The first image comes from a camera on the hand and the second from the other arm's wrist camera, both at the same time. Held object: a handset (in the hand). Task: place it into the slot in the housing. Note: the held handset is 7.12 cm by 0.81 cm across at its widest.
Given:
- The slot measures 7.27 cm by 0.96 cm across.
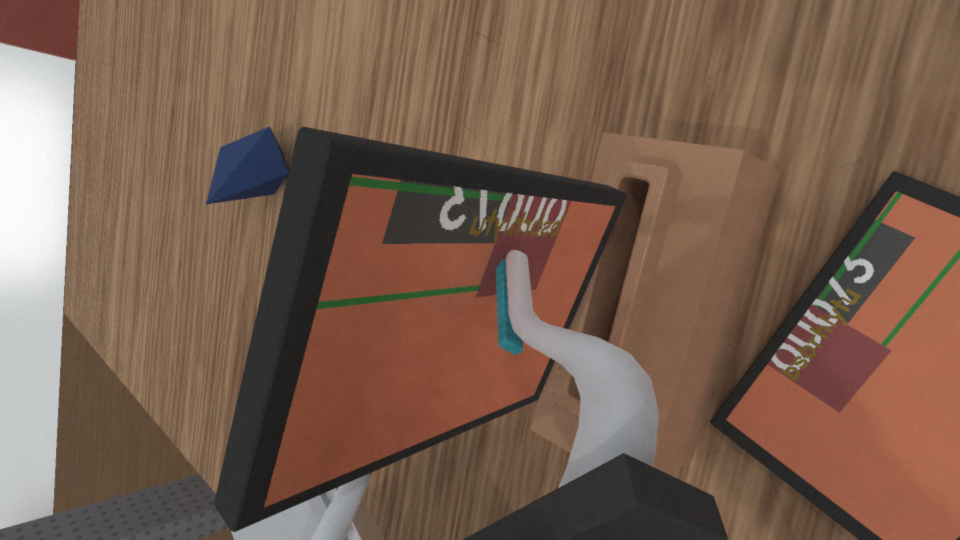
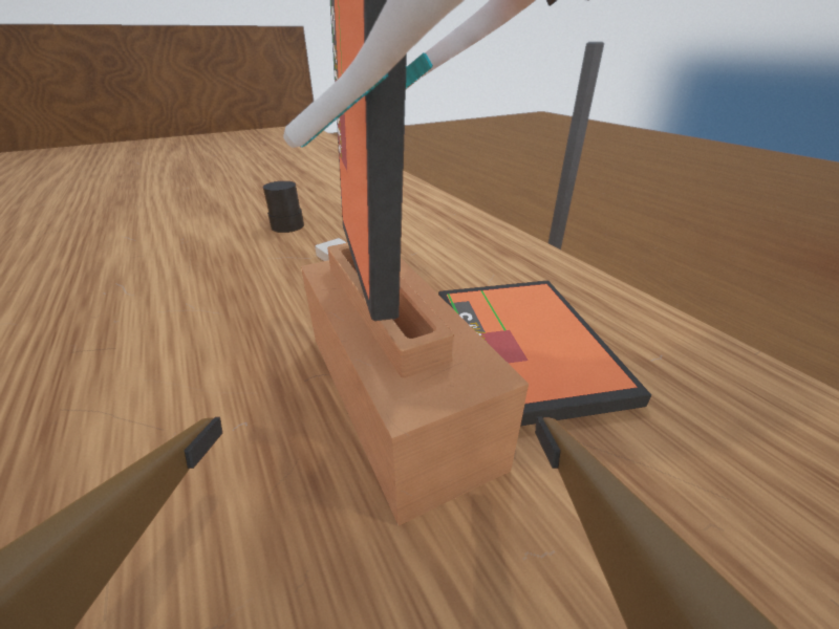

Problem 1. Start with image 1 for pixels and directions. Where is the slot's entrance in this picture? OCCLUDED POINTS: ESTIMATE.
(604, 293)

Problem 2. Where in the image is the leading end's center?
(569, 298)

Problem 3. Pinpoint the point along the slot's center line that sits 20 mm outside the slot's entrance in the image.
(570, 296)

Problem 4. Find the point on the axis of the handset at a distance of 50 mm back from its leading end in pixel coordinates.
(463, 316)

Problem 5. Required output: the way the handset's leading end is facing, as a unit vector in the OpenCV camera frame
[0.62, -0.04, 0.78]

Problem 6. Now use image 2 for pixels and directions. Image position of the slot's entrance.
(379, 282)

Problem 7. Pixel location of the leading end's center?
(365, 264)

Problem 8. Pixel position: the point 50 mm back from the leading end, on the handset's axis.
(361, 107)

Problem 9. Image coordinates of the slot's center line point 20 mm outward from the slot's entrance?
(375, 232)

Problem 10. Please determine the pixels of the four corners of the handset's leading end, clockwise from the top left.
(343, 227), (360, 226), (398, 318), (373, 321)

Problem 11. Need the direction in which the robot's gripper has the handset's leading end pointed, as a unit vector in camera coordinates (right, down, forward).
[-0.05, 0.83, 0.56]

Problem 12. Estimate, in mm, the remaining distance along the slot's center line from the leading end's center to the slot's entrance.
10 mm

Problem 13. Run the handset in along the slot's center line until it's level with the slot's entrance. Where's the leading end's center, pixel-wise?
(368, 289)

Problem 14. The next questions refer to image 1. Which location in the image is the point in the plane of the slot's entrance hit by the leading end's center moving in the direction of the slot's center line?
(586, 297)

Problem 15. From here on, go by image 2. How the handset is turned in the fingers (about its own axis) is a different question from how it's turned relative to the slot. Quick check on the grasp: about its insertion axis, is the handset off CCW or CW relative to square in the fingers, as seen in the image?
CCW

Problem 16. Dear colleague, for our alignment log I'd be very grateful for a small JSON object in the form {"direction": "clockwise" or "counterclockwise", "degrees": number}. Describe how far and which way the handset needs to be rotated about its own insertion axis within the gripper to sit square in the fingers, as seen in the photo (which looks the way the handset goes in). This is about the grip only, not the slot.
{"direction": "clockwise", "degrees": 28}

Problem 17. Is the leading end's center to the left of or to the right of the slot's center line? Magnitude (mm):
left, 5 mm

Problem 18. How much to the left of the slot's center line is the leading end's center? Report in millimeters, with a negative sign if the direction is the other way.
5

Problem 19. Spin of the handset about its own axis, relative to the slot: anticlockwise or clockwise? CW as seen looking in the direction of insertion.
clockwise

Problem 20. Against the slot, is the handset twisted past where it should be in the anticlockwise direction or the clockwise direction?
clockwise

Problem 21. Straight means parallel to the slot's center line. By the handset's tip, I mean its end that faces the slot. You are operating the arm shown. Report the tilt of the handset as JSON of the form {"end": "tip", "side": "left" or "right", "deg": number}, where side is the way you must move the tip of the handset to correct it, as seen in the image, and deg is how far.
{"end": "tip", "side": "right", "deg": 4}

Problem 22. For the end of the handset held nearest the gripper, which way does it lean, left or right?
right

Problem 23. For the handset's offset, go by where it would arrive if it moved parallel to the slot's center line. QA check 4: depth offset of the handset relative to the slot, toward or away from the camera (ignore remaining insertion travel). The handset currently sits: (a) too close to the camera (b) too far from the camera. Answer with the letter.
a

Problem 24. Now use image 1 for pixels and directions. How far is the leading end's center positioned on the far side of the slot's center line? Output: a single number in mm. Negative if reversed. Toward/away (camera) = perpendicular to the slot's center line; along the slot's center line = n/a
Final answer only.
6
